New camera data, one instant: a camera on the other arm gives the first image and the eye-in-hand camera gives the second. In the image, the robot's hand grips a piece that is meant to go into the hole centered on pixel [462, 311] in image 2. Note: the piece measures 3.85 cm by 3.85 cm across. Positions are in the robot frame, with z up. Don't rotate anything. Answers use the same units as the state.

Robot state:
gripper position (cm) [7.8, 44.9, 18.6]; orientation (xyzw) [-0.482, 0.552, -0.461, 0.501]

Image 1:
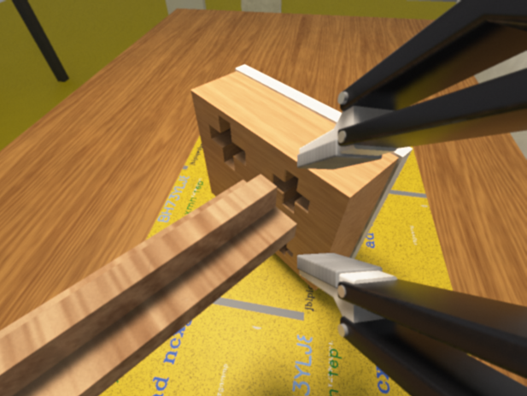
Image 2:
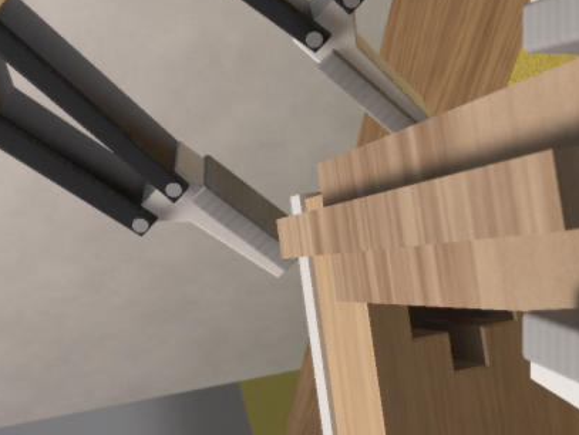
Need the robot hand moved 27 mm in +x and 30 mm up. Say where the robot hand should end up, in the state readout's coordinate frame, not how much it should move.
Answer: [10.5, 44.9, 21.6]
